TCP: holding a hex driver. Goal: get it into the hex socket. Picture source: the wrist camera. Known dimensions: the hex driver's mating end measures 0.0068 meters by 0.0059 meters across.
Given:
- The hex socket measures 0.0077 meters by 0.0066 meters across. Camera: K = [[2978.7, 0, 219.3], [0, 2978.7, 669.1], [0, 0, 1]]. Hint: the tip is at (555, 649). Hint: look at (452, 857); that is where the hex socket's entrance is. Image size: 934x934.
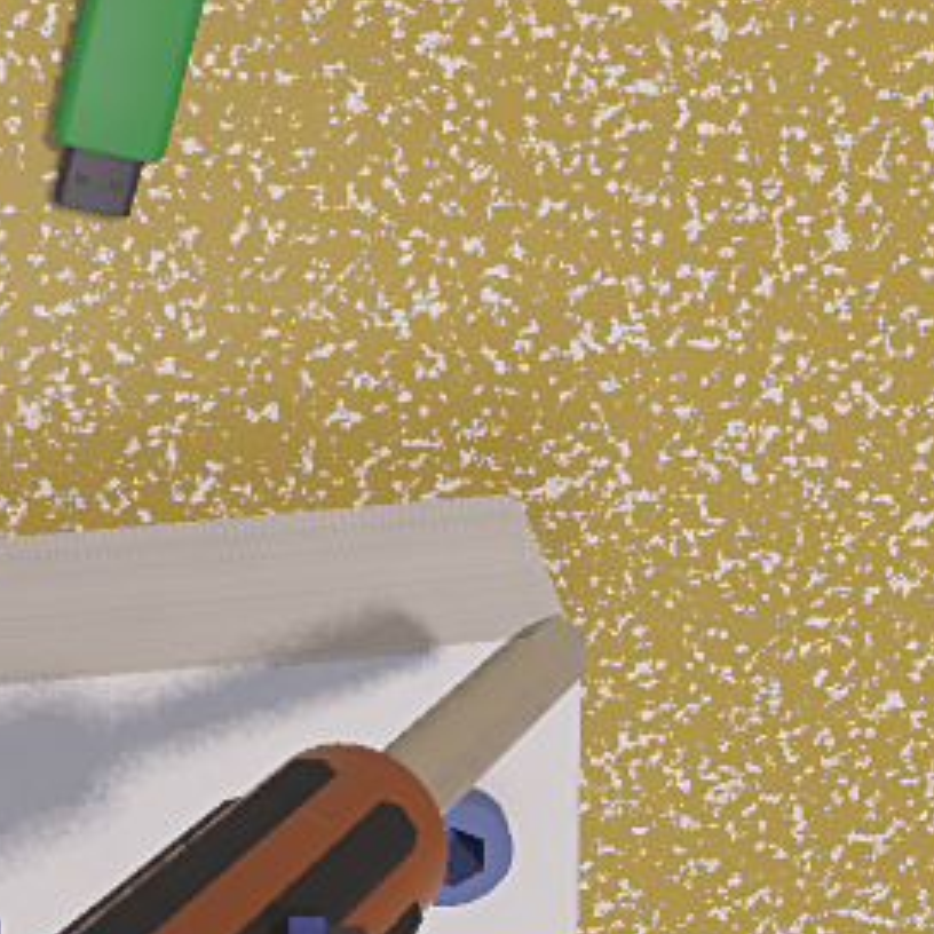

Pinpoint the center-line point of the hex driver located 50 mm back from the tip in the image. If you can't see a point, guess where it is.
(383, 809)

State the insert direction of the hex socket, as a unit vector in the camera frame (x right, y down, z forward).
[-0.09, -0.50, 0.86]

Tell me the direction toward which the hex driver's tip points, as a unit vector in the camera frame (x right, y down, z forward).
[0.36, -0.24, 0.90]

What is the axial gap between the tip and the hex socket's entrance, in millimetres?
29 mm

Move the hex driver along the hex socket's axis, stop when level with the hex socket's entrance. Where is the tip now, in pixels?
(500, 501)

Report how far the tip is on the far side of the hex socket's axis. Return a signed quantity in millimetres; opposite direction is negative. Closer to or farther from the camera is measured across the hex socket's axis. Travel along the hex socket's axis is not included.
-39

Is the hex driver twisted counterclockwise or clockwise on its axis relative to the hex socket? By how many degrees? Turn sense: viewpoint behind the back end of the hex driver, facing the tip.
clockwise, 4 degrees

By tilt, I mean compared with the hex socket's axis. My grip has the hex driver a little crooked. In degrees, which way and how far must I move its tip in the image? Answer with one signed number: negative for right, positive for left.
20°

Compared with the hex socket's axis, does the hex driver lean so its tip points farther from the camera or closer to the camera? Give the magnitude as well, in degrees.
farther, 23 degrees

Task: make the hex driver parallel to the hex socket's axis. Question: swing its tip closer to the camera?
yes
